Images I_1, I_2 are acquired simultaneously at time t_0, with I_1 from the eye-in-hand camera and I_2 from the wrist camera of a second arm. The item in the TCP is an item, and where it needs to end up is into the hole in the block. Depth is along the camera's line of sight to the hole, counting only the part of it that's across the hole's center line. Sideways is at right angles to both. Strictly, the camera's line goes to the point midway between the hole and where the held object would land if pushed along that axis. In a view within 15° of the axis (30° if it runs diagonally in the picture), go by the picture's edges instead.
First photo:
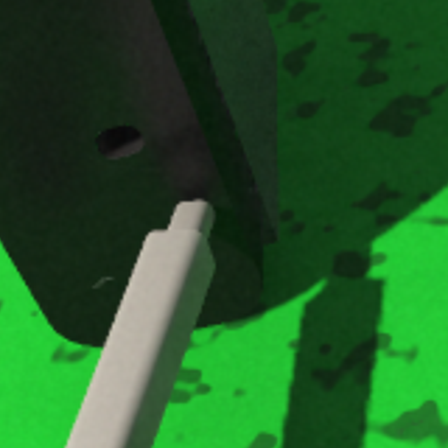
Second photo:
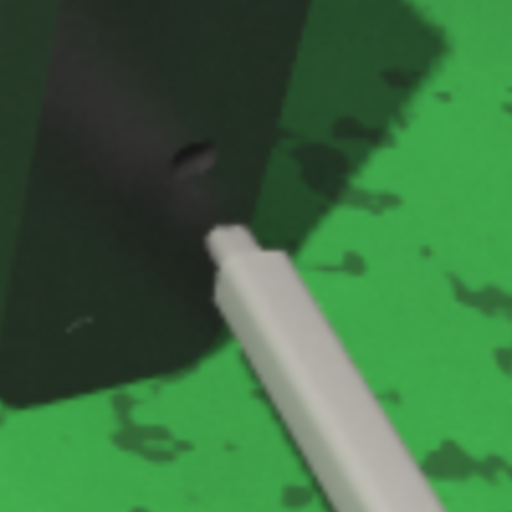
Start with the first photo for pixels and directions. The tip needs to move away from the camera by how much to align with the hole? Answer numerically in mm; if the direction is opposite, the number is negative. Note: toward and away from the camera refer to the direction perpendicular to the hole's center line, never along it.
-8.9

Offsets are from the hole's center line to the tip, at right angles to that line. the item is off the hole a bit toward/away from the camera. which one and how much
away, 8.9 mm

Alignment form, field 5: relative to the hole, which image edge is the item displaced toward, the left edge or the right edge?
Right edge

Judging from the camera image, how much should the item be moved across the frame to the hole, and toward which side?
9.4 mm toward the left

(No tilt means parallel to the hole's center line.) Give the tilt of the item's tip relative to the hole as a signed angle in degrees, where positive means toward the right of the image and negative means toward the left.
+13°

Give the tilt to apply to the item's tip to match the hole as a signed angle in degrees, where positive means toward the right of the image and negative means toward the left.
-13°

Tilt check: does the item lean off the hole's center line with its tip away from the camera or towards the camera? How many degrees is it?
1° away

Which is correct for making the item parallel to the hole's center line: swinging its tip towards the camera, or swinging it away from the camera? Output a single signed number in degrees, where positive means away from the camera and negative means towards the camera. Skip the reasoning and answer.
-1
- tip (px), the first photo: (195, 211)
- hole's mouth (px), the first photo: (119, 141)
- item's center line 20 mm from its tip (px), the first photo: (151, 332)
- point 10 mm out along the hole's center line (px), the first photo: (114, 204)
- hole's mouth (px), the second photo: (194, 158)
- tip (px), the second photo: (227, 239)
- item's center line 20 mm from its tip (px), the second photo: (296, 354)
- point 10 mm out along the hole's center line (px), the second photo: (244, 218)
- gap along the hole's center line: 1.5 mm
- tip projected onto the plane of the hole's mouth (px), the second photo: (220, 230)
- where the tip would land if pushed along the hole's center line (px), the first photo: (196, 202)
